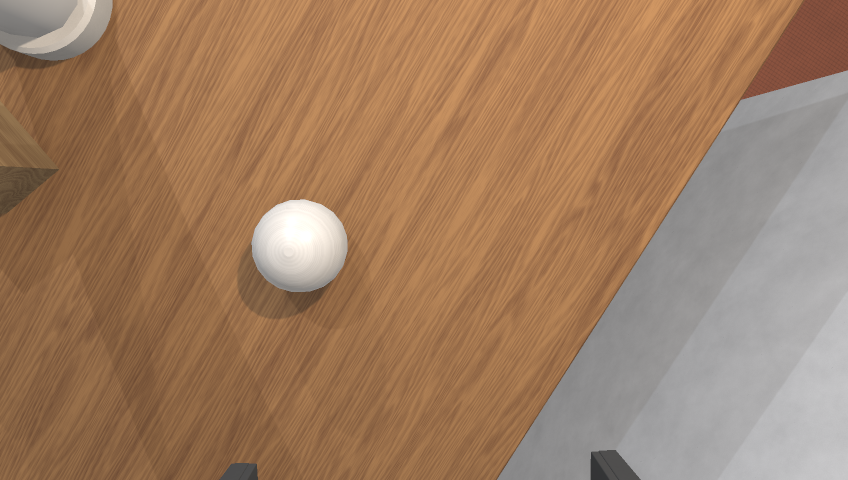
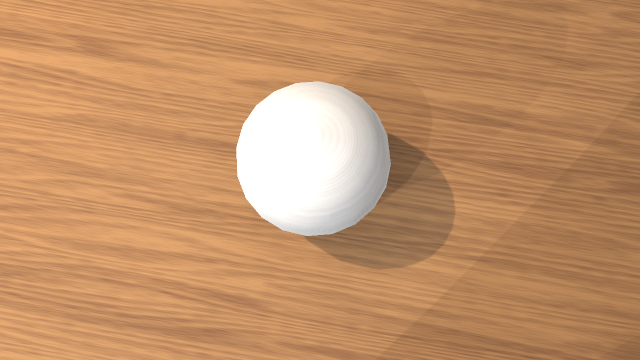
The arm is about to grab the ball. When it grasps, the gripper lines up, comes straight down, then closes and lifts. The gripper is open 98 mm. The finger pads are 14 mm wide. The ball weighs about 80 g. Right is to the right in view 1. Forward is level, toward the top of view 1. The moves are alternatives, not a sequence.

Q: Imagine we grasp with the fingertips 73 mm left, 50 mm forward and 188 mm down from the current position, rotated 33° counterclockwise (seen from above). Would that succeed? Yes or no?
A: Yes

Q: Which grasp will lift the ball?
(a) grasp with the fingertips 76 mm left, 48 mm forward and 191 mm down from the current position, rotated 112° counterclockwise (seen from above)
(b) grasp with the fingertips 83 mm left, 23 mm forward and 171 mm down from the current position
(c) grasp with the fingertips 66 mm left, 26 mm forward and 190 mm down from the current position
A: (a)

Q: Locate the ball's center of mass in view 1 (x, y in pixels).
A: (300, 245)

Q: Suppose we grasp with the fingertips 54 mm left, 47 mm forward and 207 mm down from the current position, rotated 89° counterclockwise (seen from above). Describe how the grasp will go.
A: It slips out as the fingers close.

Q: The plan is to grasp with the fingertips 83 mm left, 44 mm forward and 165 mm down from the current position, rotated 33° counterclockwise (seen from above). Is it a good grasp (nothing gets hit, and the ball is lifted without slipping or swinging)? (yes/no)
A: no

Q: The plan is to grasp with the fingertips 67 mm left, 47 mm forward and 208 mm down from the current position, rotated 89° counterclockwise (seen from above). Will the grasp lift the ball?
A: Yes

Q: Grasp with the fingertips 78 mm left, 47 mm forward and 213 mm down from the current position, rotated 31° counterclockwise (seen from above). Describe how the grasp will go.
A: It's held firmly, and lifts cleanly.

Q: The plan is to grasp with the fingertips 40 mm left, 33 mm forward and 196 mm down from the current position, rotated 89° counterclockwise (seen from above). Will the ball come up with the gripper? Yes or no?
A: No

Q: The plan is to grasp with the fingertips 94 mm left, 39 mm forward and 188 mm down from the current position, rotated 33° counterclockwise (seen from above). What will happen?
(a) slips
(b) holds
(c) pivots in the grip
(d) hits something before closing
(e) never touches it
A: b

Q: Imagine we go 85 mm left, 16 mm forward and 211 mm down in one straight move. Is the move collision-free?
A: Yes
